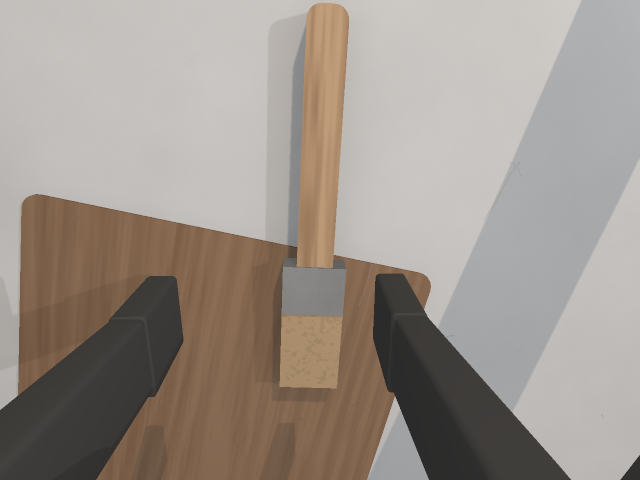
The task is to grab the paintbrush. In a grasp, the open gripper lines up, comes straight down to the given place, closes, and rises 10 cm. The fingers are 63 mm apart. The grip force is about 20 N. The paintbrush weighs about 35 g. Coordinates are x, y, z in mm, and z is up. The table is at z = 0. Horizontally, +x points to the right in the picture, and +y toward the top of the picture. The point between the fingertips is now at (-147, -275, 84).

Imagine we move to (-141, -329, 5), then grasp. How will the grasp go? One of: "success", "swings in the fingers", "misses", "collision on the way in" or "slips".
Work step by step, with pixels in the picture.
Open fingertips: (242, 331) and (359, 330)
Their height above the table: 5 mm
Way in: clear.
The fingers overlap it by 7 mm from their tips.
Width at the pads: 33 mm
Once gripped, the pads press on it head-on.
Weight: about 35 g
Center of mass: (315, 243), 50 mm horizontally from the middle of where it's gripped
The pads can hold that.
Answer: success

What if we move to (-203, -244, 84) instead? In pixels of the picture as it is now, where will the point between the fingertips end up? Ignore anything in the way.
(87, 219)

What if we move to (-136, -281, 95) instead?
(309, 344)
